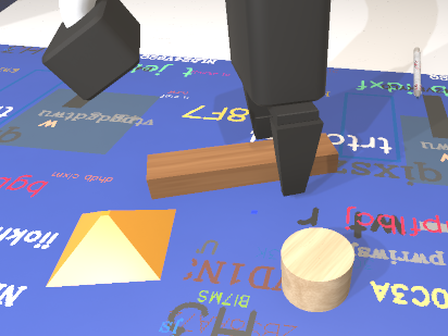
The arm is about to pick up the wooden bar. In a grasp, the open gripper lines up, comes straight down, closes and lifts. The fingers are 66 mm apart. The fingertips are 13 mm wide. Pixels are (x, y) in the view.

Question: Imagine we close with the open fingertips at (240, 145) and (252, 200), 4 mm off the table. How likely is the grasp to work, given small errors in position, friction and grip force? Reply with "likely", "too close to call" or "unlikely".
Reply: likely
